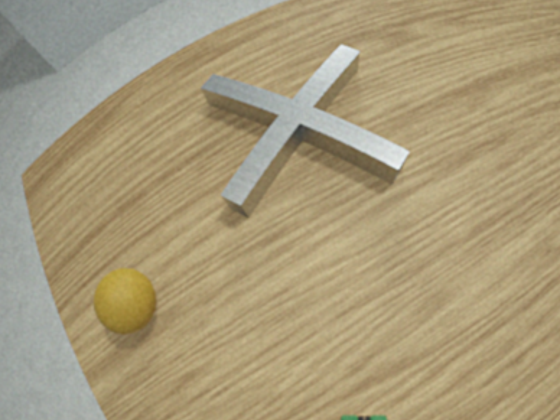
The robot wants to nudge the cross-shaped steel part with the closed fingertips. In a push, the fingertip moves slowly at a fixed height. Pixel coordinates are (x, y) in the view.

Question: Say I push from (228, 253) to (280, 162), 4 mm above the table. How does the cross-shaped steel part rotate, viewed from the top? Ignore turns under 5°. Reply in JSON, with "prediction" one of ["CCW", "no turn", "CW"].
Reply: {"prediction": "no turn"}
